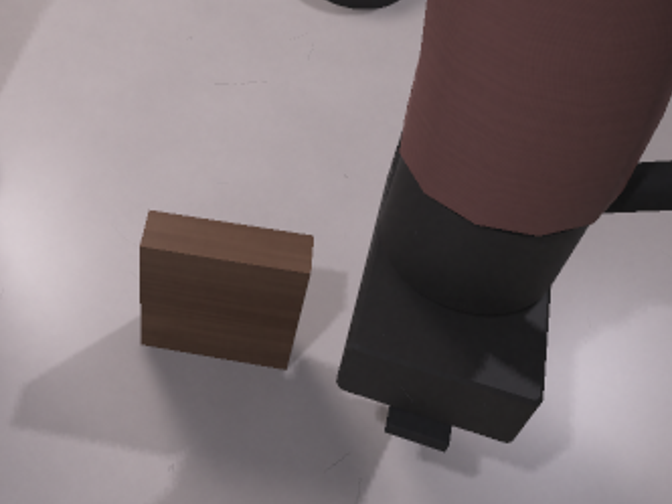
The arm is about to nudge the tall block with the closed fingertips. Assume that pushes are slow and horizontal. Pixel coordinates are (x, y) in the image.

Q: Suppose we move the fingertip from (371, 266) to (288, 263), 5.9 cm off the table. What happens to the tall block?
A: It slides along with almost no turn.
